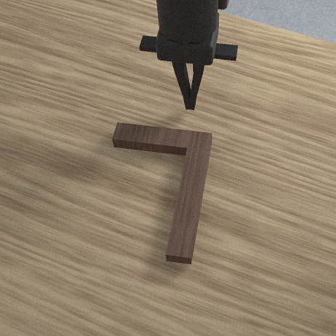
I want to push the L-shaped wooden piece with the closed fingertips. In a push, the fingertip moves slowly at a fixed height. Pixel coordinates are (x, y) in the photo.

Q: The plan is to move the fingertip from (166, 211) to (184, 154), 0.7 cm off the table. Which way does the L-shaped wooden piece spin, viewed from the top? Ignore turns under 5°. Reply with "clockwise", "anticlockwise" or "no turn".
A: no turn

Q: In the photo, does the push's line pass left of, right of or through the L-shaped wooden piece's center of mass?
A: Through it

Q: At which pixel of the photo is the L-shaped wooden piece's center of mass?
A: (176, 172)
